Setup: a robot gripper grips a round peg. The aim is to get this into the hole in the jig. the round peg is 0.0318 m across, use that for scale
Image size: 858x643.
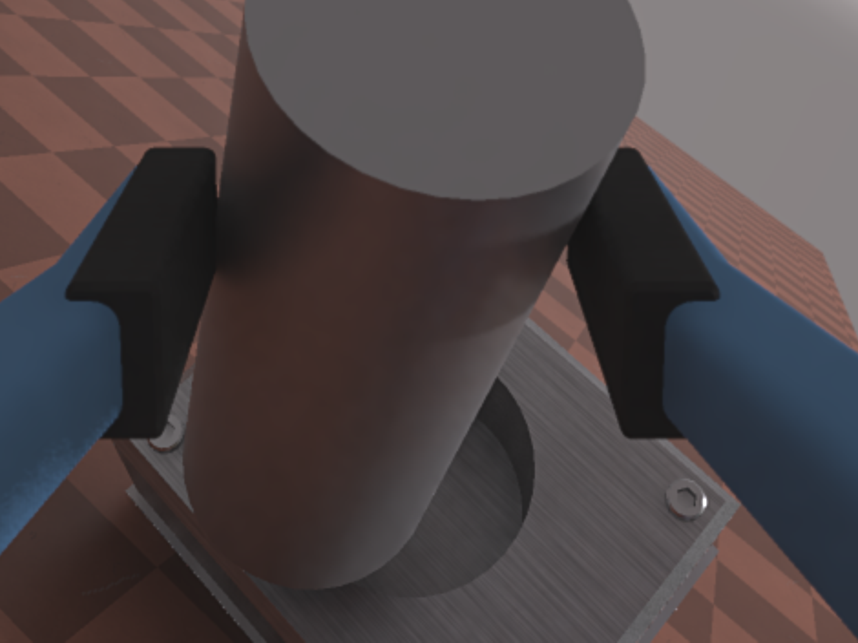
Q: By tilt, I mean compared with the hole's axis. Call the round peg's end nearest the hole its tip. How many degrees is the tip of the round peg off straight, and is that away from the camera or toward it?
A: 3.4°, toward the camera

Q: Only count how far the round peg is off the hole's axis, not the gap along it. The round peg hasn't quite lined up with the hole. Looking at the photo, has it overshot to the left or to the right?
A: It has overshot to the left.

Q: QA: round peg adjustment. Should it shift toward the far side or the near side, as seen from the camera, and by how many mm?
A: Far side, 1 mm

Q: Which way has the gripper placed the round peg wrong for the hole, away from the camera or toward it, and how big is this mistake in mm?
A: Toward the camera, 1 mm.

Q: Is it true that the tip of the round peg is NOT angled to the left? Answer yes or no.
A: no

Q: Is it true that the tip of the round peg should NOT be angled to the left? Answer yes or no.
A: yes

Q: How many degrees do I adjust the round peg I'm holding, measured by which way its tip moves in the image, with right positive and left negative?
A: 10.2°
